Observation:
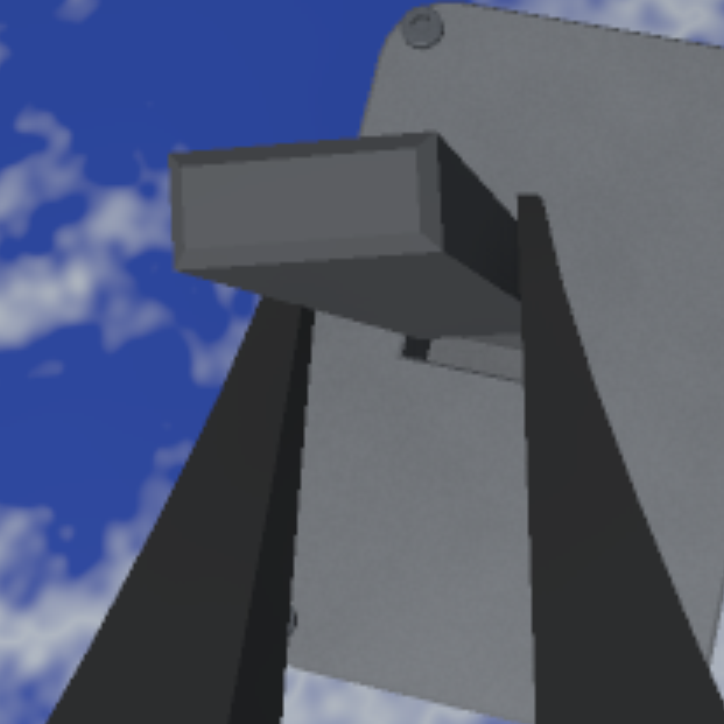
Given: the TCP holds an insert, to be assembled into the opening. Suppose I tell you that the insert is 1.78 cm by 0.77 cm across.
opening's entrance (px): x=472, y=339
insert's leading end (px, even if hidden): x=491, y=304
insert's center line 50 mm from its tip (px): x=425, y=268
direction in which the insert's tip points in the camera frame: [0.15, 0.04, 0.99]
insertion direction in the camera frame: [0.11, 0.21, 0.97]
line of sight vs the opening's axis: 14.0°
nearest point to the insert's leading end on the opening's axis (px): x=457, y=308
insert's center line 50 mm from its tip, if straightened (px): x=443, y=177

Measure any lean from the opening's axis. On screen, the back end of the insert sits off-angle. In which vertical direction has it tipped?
Down

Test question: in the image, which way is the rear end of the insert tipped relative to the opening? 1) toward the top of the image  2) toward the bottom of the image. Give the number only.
2

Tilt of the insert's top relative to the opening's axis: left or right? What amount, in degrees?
left, 2.0°

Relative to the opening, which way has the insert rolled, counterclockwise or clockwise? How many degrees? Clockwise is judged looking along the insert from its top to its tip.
counterclockwise, 15.2°

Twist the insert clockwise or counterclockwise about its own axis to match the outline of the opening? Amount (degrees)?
clockwise, 15.2°
